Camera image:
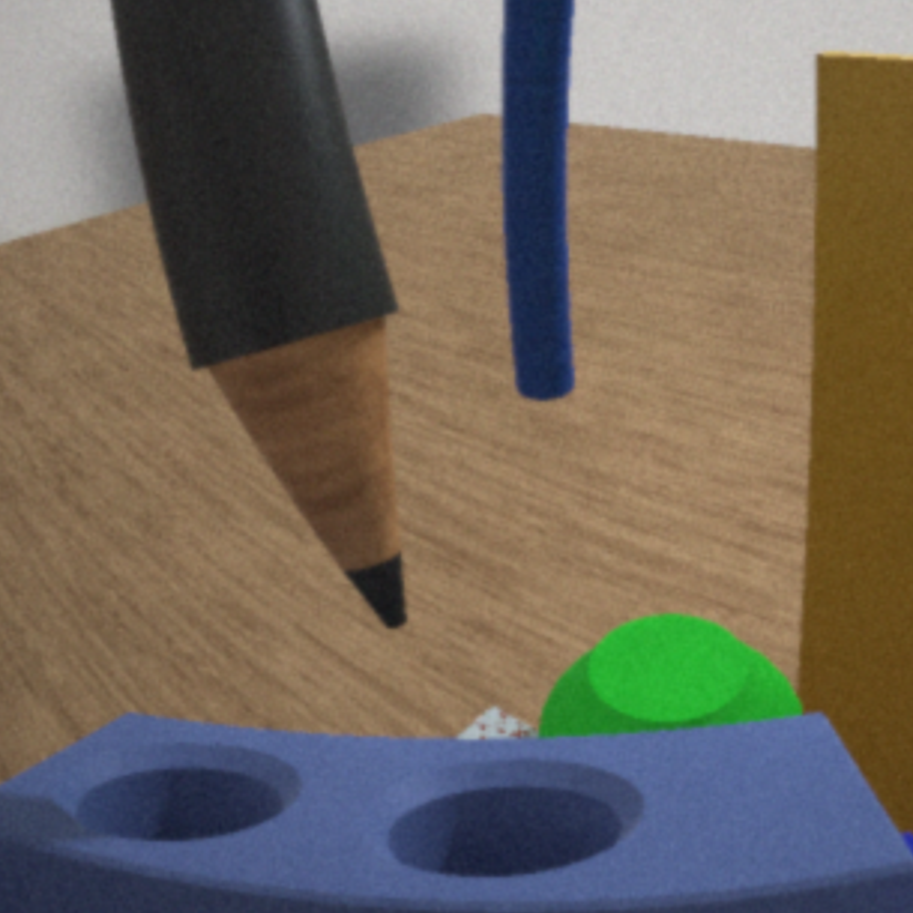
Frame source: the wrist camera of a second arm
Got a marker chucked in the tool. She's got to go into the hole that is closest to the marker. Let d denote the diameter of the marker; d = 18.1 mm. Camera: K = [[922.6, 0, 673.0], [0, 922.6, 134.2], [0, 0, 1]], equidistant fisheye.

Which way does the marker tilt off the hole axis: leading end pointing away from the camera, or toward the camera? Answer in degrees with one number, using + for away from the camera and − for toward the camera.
5

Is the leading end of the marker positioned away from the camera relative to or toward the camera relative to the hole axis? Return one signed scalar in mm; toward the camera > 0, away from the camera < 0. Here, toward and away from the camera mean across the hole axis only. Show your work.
Leading end at (397, 624), hole at (501, 811)
Gap along the axis ≈ 15.6 mm
Pushed straight in, it lands at (419, 789)
Its miss has a component of 27.5 px away from the camera
Scale that way ≈ 4.73 px/mm
Offset = 27.5 / 4.73 = 5.8 mm
So: -5.8
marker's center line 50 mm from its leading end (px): (223, 53)
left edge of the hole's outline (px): (383, 819)
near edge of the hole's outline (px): (514, 863)
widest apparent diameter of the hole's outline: 235 px
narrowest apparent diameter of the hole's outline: 96 px
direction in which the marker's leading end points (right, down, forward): [0.30, 0.95, -0.10]
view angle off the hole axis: 64 degrees
